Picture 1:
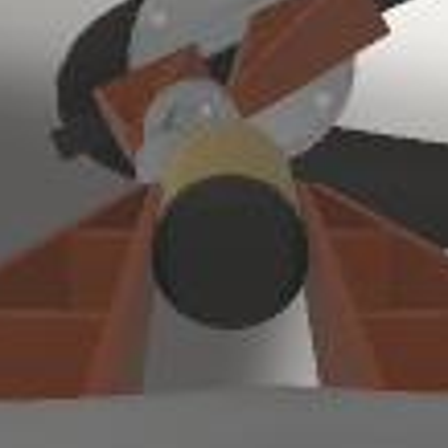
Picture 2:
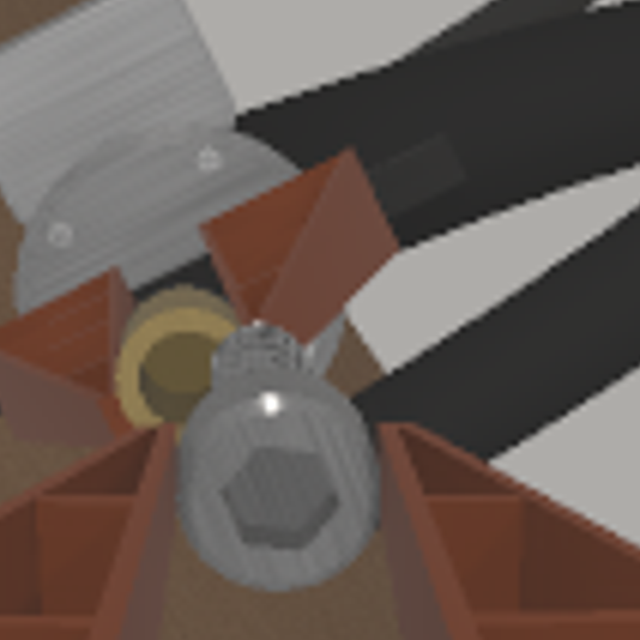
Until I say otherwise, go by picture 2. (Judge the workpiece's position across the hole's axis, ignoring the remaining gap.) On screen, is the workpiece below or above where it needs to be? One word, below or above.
above

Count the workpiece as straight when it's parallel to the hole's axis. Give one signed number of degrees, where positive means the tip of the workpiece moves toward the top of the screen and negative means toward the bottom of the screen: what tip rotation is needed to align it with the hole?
-5

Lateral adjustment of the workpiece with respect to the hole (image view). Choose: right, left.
Left
